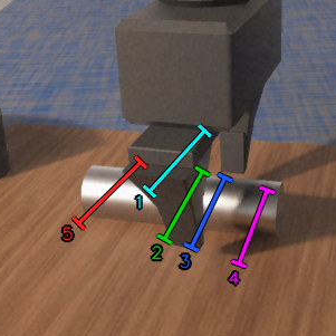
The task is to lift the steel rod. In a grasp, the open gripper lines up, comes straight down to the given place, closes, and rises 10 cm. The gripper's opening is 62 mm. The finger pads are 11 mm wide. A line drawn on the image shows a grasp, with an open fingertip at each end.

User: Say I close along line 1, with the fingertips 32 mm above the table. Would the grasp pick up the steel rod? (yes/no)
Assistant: no
